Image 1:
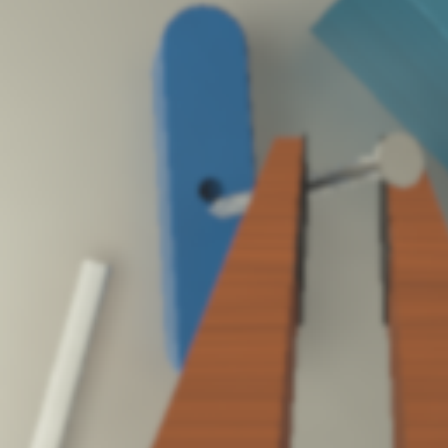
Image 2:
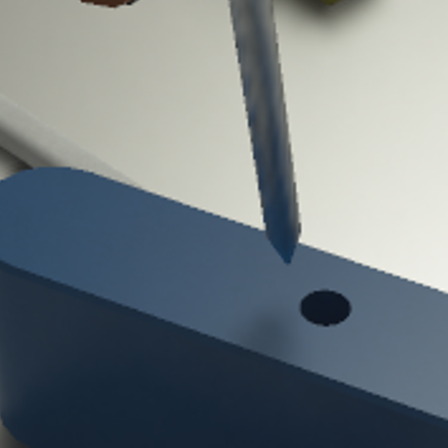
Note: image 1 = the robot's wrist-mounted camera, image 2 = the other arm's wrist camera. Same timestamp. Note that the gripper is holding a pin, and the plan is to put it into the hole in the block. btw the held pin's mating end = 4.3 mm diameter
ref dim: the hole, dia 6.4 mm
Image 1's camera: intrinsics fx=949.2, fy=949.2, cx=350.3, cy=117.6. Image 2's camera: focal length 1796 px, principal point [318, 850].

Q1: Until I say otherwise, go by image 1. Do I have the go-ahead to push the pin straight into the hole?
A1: Not yet. Swing the pin's rear end 16° to the left and 3° toward the bottom of the picture, pivoting on its leading end. Move the pin 5.6 mm toward the top of the picture. Then slide it straight in.
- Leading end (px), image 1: [211, 211]
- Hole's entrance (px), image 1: [210, 190]
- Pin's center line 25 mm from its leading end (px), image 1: [259, 198]
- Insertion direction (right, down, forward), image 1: [-0.28, 0.17, 0.95]
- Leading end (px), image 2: [287, 262]
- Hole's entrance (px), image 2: [325, 307]
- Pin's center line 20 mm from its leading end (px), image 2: [272, 156]
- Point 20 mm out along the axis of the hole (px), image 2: [331, 170]
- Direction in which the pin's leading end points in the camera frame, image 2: [0.07, 0.27, 0.96]
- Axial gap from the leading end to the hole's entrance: 4.4 mm
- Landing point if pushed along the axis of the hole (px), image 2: [287, 290]
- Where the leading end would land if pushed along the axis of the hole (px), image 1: [209, 213]

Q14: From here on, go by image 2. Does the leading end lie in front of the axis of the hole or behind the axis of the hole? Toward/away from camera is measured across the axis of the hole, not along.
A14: Behind

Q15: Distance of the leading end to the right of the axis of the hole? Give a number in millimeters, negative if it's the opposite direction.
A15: -4.8
